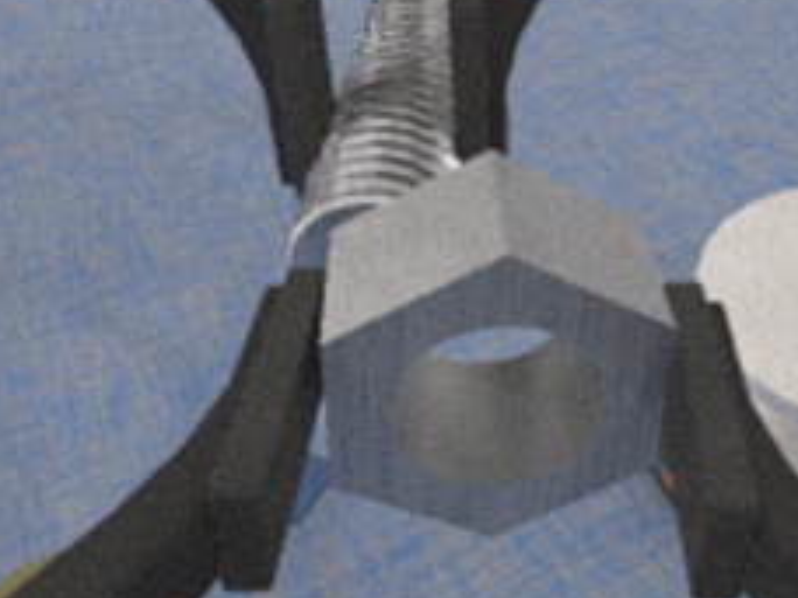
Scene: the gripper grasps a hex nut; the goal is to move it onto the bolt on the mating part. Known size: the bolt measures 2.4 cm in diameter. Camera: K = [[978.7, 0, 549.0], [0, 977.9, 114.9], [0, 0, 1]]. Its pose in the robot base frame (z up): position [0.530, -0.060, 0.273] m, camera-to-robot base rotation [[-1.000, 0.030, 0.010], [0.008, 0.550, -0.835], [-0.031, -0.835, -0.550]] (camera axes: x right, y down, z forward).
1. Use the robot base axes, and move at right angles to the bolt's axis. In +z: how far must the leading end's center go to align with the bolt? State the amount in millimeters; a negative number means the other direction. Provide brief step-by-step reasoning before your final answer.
Move right ≈ -15.0 mm, along [-0.98, 0.00, -0.20]
Move away from the camera ≈ 0.7 mm, along [0.20, 0.05, -0.98]
z: -15.0 × -0.2 + 0.7 × -0.98 = 2.3 mm
=> 2.3
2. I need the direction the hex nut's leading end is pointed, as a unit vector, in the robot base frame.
[0.12, -0.99, -0.05]
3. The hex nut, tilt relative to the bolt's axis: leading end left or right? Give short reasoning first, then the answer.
Leading end at [486, 292]
20 mm back along its center line: [499, 407]
If it were straight, that would be at [479, 409]
The difference has a component of 19.9 px right
At about 8.8 px/mm, that's 19.9 / 8.8 = 2.3 mm
Its tail end leans asin(2.3 / 20) = 7° that way, so its leading end points left
=> Left
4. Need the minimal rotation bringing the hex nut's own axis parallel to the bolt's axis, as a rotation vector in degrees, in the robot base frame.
[0, 0, -7]
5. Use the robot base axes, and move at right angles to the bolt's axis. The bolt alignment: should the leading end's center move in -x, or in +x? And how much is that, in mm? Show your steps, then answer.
Move right ≈ -15.0 mm, along [-0.98, 0.00, -0.20]
Move away from the camera ≈ 0.7 mm, along [0.20, 0.05, -0.98]
x: -15.0 × -0.98 + 0.7 × 0.2 = 14.8 mm
=> 14.8 mm +x
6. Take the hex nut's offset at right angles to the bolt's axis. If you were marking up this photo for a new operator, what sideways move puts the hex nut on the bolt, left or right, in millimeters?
Left, 15.0 mm
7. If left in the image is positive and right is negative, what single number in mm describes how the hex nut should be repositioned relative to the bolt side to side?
+15.0 mm
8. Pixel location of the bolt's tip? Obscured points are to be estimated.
[373, 270]
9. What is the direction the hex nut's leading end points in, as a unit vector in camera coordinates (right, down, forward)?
[-0.13, -0.50, 0.86]
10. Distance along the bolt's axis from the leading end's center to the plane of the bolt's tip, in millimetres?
2.4 mm
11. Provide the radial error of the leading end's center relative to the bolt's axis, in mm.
15.0
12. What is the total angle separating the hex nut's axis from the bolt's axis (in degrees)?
7
